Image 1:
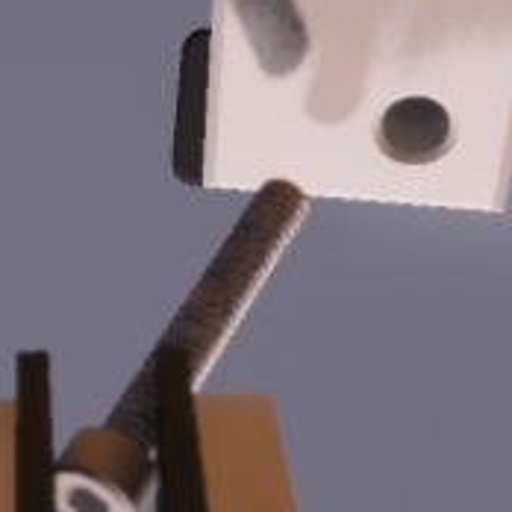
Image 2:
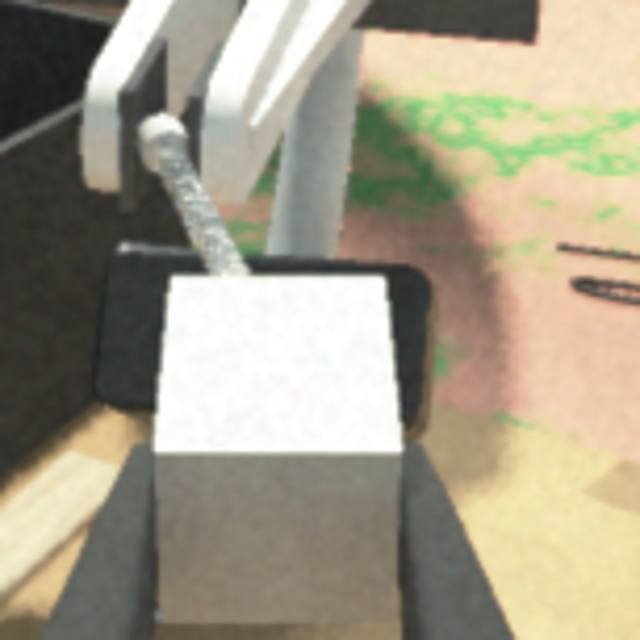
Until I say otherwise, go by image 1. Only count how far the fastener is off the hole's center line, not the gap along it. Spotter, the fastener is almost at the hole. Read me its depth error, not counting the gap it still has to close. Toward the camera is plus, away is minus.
-2.0 mm
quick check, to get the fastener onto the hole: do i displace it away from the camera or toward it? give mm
toward the camera, 2.0 mm
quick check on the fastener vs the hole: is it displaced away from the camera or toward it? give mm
away from the camera, 2.0 mm
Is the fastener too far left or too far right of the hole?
left
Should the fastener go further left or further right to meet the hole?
right
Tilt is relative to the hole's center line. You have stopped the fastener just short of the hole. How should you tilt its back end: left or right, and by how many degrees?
Right, 20°
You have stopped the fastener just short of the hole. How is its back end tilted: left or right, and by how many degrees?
Left, 20°
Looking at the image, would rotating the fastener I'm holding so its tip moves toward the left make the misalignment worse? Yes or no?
No
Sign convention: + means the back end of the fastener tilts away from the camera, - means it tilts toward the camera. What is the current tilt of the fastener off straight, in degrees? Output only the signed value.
+9
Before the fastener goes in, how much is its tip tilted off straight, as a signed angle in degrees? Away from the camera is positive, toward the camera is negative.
-9°
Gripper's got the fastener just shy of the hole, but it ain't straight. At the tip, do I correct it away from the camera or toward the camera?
Away
